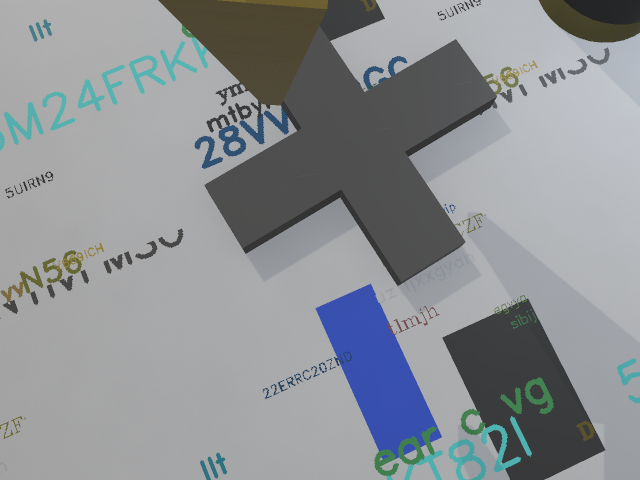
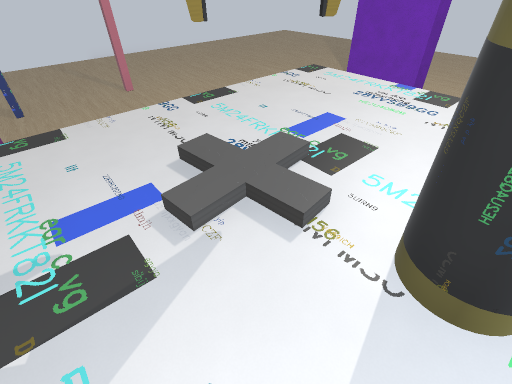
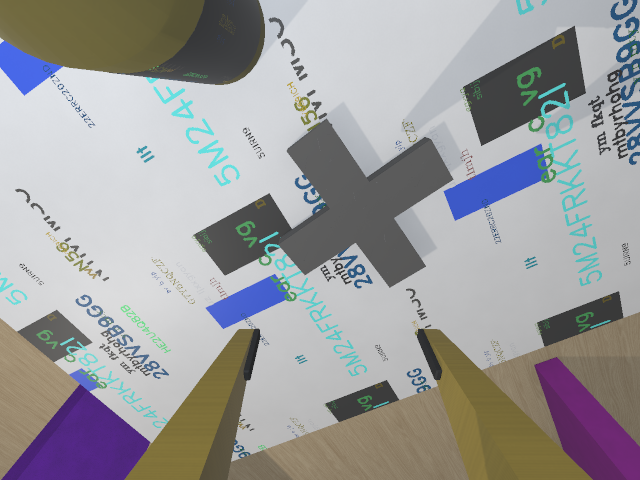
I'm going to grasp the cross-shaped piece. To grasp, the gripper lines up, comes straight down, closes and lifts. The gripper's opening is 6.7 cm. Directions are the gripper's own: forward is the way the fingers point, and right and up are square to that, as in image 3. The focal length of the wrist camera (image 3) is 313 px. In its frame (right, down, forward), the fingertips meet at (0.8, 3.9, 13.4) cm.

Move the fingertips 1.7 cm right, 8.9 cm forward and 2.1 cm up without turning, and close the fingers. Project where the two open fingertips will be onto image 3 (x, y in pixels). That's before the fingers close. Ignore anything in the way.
(305, 214) and (407, 214)

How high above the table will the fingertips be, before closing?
0.5 cm

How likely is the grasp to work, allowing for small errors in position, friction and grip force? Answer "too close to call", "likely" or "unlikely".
likely

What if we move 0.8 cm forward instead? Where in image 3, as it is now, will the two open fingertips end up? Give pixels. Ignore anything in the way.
(263, 320) and (412, 320)

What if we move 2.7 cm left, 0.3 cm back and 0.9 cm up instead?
(189, 319) and (355, 319)
